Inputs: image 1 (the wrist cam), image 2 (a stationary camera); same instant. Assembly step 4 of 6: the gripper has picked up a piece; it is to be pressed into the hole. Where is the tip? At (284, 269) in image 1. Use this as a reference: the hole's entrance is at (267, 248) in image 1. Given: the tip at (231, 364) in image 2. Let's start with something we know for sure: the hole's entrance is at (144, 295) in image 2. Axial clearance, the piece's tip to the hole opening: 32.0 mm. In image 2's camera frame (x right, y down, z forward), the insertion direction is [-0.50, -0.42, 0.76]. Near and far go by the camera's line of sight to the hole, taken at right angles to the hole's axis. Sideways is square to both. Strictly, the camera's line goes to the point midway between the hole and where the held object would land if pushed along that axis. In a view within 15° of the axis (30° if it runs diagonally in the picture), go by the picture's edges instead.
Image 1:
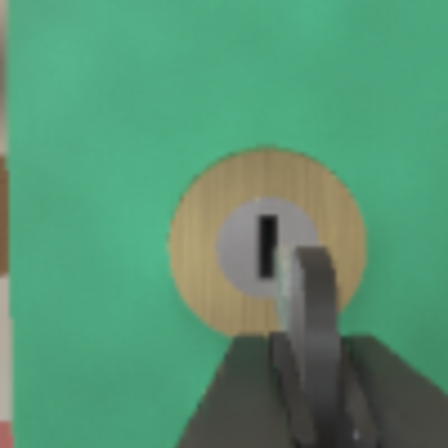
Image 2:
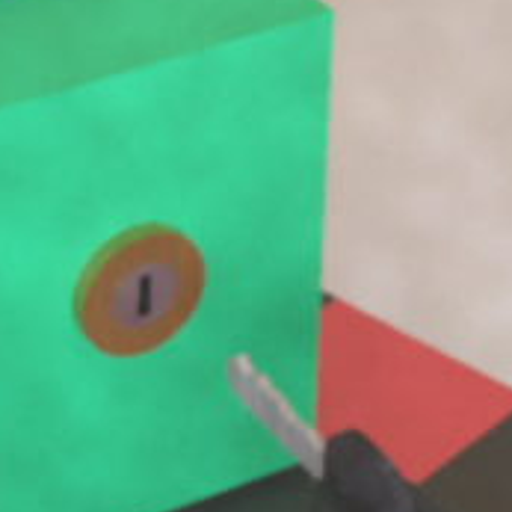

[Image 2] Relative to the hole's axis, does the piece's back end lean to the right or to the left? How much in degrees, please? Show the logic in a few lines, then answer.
Tip at (231, 364)
30 mm back along its center line: (319, 454)
If it were straight, that would be at (320, 453)
The difference has a component of 2.1 px to the left
At about 5.64 px/mm, that's 2.1 / 5.64 = 0.4 mm
Its back end leans asin(0.4 / 30) = 1° that way, so its tip points to the right
Answer: Left, 1°

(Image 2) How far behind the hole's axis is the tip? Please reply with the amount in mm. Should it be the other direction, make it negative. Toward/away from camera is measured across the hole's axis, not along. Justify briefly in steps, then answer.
Image 2: tip at (231, 364), hole at (144, 295)
Image 1: tip at (284, 269), hole at (267, 248)
Let g be the gap along the axis, d the offset away from image 2's camera, and s the offset to the right in image 2
s ≈ 2.4 mm
In image 2 it looks 20.4 mm out along the axis: 0.71 g + 0.7 d = 20.4
In image 1 it looks 3.1 mm out along the axis: 0.22 g + 0.92 d - 0.31 s = 3.1
Solving: g = 32.2 mm, d = -3.5 mm
Answer: -3.5

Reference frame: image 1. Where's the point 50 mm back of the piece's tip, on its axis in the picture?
(314, 388)

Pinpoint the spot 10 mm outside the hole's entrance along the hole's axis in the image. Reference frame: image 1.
(272, 263)

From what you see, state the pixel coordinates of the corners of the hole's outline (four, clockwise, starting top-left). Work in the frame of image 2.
(138, 277), (151, 273), (150, 313), (138, 317)

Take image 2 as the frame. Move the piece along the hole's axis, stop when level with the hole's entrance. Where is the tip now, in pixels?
(144, 277)

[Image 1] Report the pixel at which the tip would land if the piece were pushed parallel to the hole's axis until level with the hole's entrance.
(268, 219)

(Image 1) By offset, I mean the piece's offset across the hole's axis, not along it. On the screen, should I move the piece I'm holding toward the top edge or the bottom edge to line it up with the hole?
bottom

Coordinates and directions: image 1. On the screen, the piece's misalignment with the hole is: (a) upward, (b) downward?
(a) upward
